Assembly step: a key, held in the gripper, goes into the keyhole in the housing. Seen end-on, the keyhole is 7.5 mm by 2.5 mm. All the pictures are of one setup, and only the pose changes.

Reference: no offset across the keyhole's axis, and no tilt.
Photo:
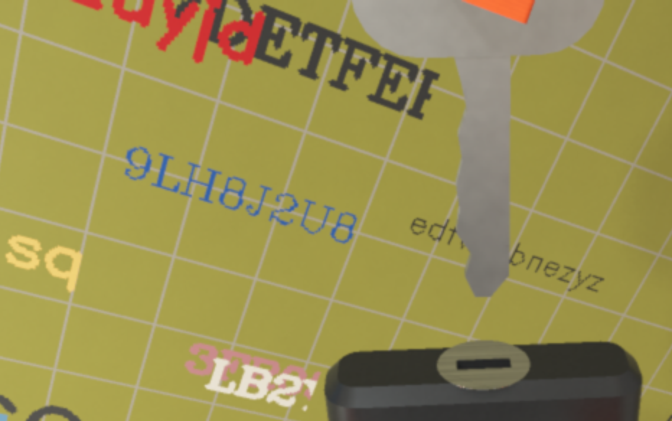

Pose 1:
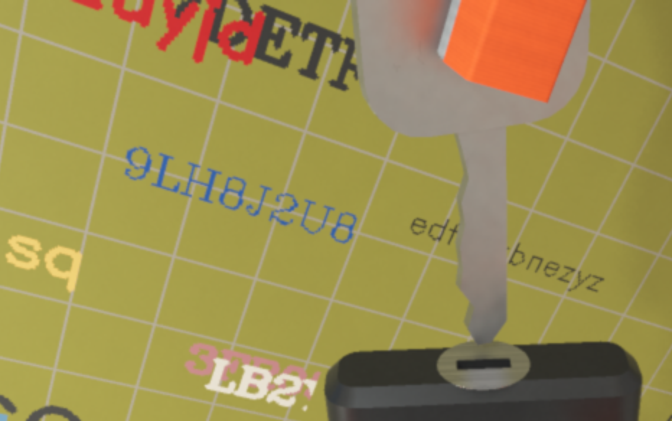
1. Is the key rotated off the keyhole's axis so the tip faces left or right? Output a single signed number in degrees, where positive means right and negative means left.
0
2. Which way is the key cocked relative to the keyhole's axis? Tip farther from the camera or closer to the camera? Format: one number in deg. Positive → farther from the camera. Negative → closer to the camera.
0
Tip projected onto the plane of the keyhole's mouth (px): (482, 349)

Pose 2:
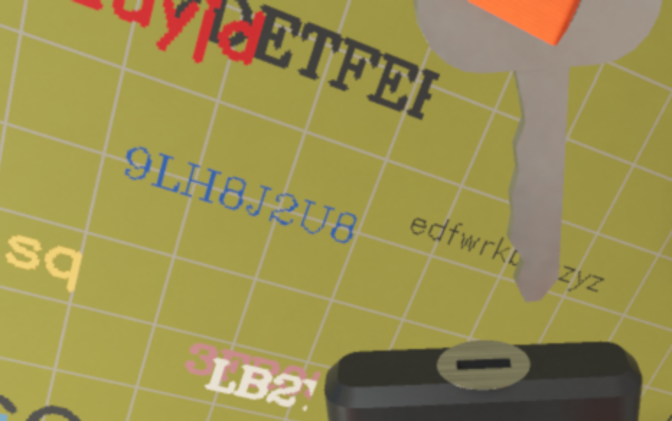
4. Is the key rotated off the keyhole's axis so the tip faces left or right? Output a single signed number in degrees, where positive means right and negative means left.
-1
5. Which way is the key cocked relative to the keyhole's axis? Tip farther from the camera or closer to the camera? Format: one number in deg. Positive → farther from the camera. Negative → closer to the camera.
2
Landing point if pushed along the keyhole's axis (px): (529, 358)

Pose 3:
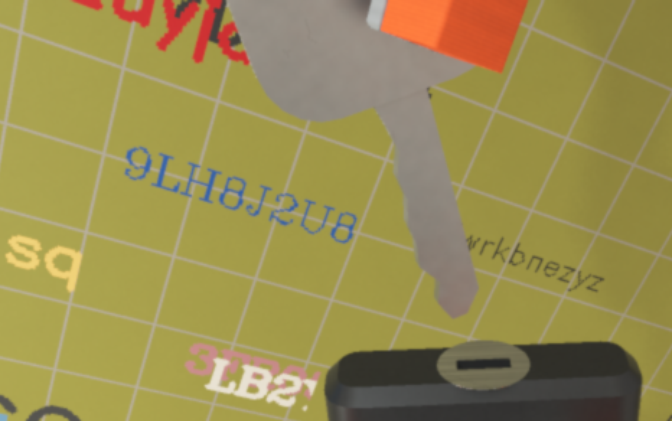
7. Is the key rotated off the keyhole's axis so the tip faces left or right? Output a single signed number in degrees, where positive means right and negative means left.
12
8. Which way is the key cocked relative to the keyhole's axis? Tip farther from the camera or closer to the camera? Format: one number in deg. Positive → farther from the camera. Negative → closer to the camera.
6
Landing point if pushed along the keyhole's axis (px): (459, 366)

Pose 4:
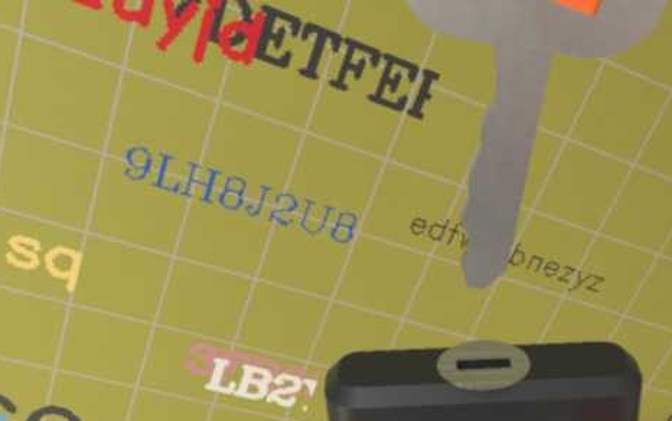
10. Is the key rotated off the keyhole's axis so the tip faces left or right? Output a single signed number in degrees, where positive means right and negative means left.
-10
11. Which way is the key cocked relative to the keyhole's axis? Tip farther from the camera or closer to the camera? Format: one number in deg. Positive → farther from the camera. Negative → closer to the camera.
6
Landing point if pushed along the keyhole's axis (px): (476, 378)

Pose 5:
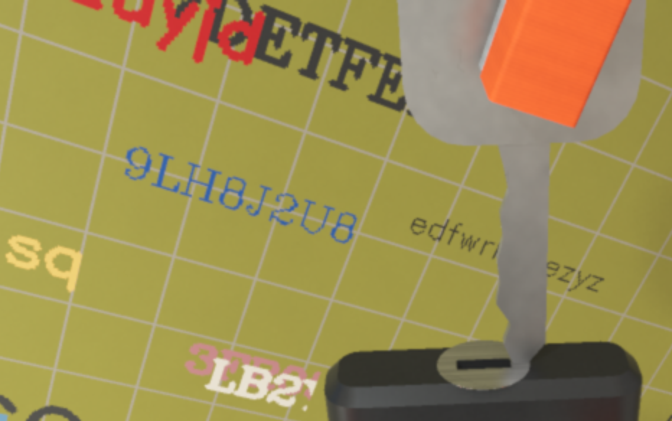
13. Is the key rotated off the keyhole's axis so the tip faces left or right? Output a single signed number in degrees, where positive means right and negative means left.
0
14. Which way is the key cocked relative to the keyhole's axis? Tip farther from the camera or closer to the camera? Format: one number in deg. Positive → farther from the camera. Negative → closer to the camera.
-3
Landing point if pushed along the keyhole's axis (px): (519, 361)

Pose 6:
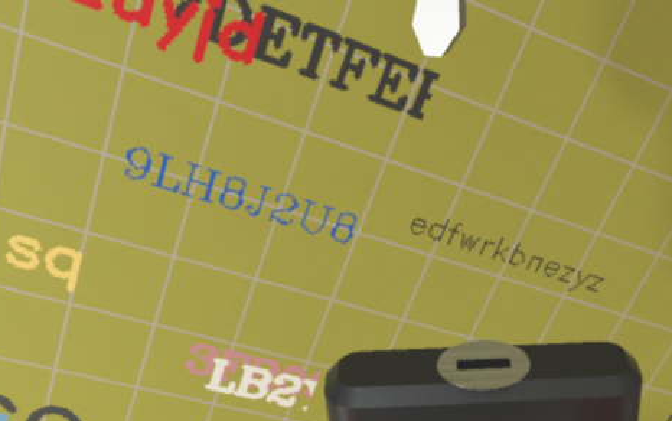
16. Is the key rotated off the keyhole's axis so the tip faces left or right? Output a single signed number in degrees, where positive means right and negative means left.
1
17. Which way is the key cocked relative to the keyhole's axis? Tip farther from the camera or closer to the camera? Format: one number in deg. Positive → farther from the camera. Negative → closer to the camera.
-2
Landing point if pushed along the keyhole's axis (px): (448, 365)

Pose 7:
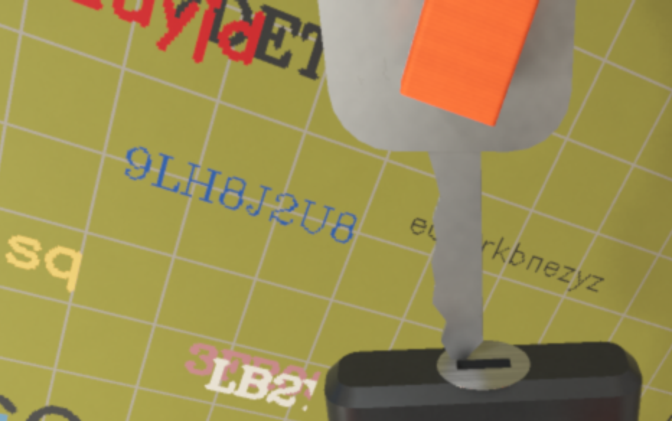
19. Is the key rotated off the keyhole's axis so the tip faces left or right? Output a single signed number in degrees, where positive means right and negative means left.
0
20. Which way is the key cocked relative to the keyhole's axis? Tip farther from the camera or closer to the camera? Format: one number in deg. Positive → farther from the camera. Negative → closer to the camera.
3
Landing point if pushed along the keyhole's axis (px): (458, 356)
